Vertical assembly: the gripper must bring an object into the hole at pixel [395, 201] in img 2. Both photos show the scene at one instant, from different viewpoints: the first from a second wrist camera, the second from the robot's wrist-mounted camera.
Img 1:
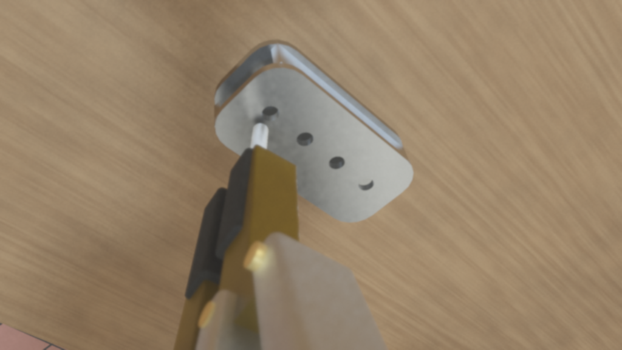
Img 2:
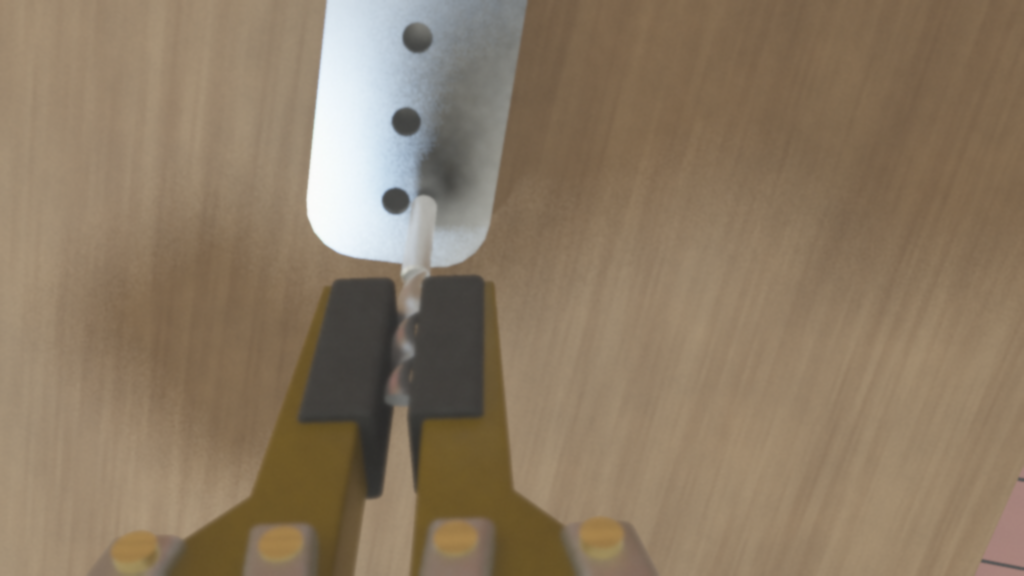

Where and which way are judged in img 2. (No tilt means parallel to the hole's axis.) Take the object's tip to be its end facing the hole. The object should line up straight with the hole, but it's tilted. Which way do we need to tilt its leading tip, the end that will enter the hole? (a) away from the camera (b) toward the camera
a

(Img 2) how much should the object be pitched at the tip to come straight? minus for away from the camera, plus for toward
-10°

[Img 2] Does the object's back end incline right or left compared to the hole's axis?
Left
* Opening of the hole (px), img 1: x=270, y=113
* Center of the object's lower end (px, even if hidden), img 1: x=260, y=129
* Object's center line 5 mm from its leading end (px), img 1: x=259, y=137
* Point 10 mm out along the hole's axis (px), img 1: x=273, y=132
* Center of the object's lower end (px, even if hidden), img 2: x=424, y=205
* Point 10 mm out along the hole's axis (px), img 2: x=393, y=216
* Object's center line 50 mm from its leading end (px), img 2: x=404, y=362
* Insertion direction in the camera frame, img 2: [-0.08, -0.36, 0.93]
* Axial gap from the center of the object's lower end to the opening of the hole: 2.2 mm
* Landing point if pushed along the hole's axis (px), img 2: x=424, y=202
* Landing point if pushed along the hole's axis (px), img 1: x=260, y=125
